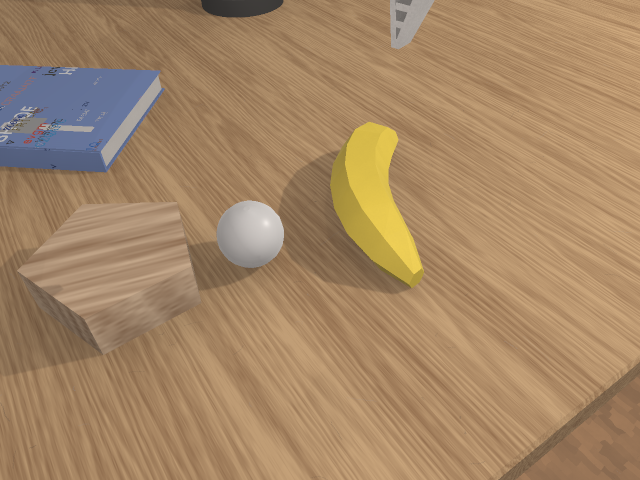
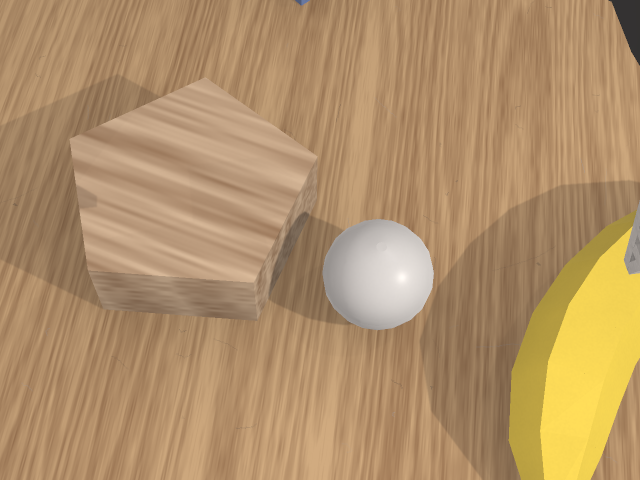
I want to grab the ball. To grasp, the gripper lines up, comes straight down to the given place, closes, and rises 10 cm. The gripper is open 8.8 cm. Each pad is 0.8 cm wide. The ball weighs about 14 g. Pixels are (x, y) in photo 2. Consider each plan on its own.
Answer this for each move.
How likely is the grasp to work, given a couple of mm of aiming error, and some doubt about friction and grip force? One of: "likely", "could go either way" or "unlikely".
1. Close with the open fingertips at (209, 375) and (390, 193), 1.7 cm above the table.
unlikely
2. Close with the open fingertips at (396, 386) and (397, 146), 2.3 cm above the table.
could go either way
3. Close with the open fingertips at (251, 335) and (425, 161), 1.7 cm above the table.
unlikely
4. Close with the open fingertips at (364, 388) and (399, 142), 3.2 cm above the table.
unlikely
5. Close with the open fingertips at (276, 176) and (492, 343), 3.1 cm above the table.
unlikely
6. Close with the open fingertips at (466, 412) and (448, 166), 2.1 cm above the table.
unlikely
